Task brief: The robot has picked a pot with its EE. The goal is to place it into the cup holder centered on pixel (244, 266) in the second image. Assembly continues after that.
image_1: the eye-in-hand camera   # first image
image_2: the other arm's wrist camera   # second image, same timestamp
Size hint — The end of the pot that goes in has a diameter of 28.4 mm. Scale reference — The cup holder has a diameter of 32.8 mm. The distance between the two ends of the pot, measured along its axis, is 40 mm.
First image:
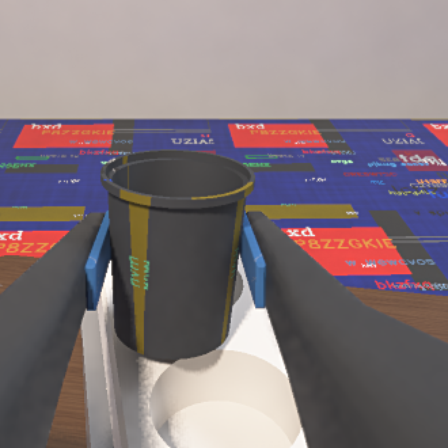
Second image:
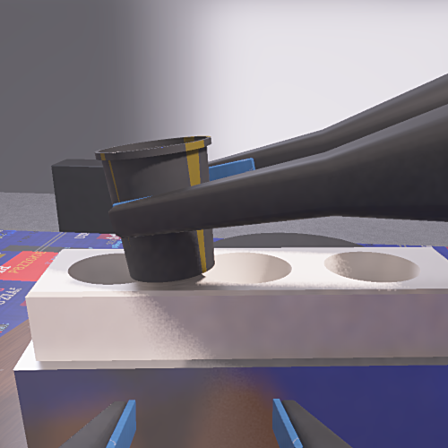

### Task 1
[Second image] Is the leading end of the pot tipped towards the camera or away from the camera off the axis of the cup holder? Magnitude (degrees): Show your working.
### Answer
If it were straight, the pot would be seen about 71° from end-on
It's seen about 74° from end-on
Its upper end leans 74 - 71 = 3° away from the camera, so its leading end points towards the camera
So: 3° towards
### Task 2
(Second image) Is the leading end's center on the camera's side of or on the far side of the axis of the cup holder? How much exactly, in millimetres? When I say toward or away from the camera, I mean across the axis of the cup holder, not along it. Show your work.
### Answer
The second image: leading end at (172, 268), cup holder at (244, 266)
The first image: leading end at (172, 324), cup holder at (226, 403)
Let g be the gap along the axis, d the offset away from the second image's camera, and s the offset to the right in the second image
s ≈ -24.5 mm
In the second image it looks -1.0 mm out along the axis: 0.94 g + 0.33 d + 0.02 s = -1.0
In the first image it looks -14.3 mm across the axis (right is positive): 0.96 d + 0.29 s = -14.3
Solving: g = 2.1 mm, d = -7.5 mm
So: 7.5 mm to the camera's side
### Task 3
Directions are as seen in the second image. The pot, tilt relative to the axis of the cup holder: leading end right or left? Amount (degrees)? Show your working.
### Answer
Leading end at (172, 268)
30 mm back along its center line: (158, 176)
If it were straight, that would be at (169, 176)
The difference has a component of 11.6 px left
At about 3.23 px/mm, that's 11.6 / 3.23 = 3.6 mm
Its upper end leans asin(3.6 / 30) = 7° that way, so its leading end points right
So: 7° right
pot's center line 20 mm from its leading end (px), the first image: (175, 249)
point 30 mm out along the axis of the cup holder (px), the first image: (232, 286)
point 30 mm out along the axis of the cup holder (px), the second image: (246, 178)
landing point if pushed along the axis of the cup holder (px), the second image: (172, 274)
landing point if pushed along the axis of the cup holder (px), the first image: (171, 331)
